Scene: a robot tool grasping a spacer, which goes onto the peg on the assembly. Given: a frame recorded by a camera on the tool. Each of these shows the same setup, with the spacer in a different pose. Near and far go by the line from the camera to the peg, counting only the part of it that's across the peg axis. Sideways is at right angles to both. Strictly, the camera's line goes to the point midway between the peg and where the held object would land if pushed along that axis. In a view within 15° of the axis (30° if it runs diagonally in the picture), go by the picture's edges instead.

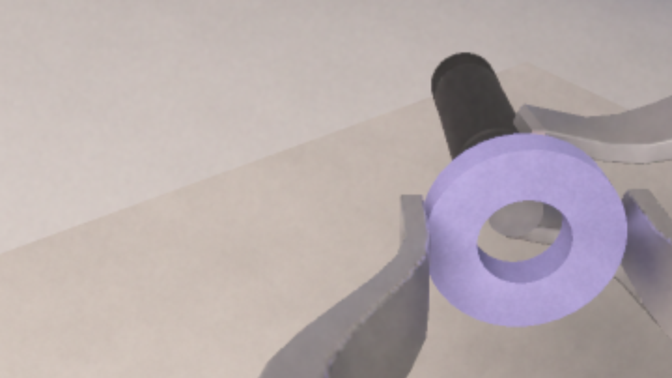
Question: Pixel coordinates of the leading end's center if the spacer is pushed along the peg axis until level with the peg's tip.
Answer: [515, 219]

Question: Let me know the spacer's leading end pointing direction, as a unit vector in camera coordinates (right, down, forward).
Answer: [0.01, -0.41, 0.91]

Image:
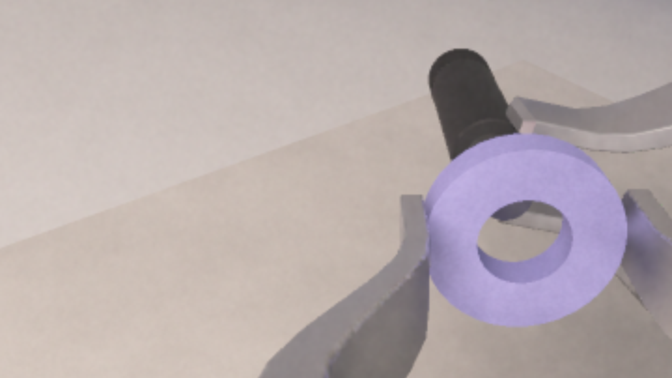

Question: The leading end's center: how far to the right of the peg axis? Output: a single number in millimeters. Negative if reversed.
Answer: 0.0

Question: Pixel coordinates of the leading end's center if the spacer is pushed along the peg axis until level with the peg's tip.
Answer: [506, 197]

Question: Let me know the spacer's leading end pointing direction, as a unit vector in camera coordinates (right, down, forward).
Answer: [0.01, -0.41, 0.91]

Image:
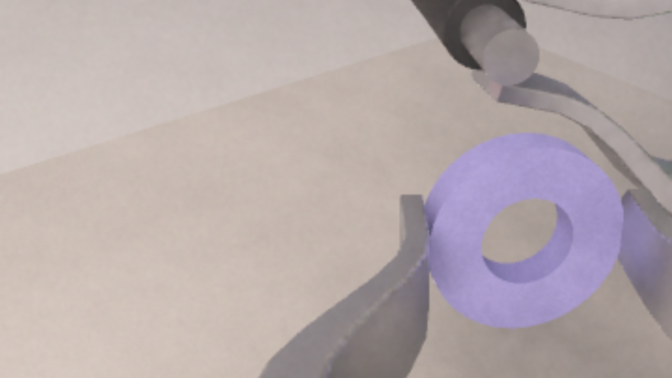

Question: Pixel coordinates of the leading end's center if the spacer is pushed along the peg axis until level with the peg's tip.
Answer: [502, 204]

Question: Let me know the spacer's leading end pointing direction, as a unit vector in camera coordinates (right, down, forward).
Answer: [-0.14, -0.38, 0.92]

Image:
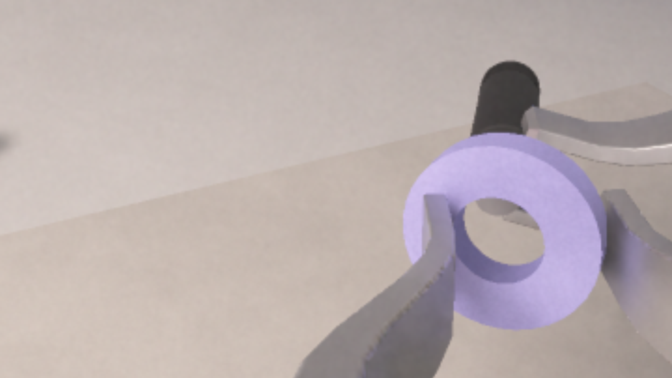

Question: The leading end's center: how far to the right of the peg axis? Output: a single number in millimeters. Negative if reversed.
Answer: +2.8

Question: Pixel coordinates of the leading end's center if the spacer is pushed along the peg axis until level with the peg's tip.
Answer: [512, 168]

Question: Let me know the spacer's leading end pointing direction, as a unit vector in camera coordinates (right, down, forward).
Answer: [0.44, -0.35, 0.83]

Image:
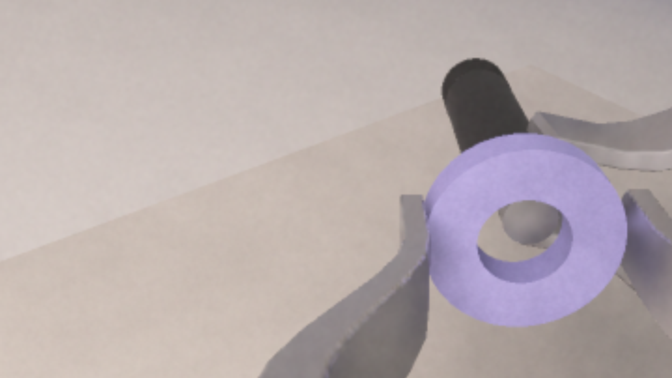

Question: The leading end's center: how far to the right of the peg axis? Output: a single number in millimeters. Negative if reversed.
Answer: -2.8

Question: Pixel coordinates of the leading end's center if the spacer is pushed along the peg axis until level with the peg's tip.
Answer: [515, 220]

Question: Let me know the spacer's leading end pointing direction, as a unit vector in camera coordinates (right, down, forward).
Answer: [0.01, -0.41, 0.91]
